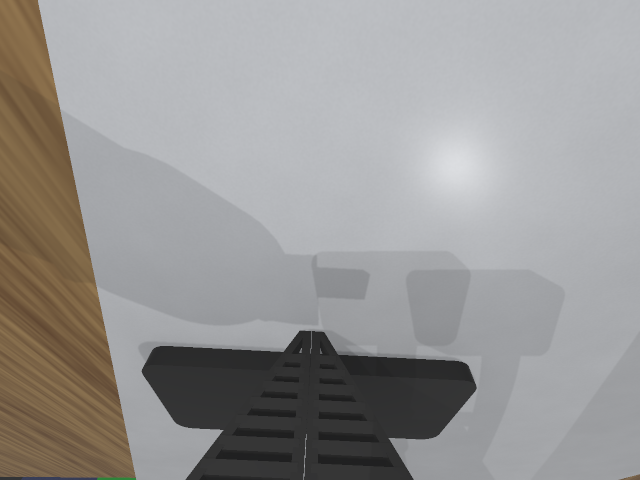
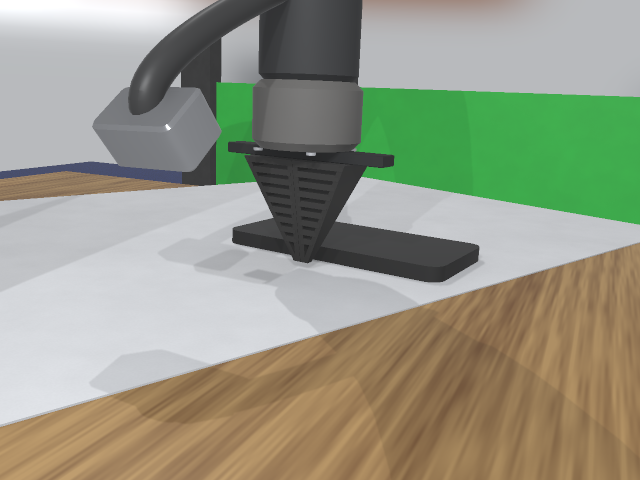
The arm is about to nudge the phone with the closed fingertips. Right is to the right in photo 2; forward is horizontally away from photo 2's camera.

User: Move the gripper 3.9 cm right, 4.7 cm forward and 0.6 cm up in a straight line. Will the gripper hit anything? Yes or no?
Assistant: Yes
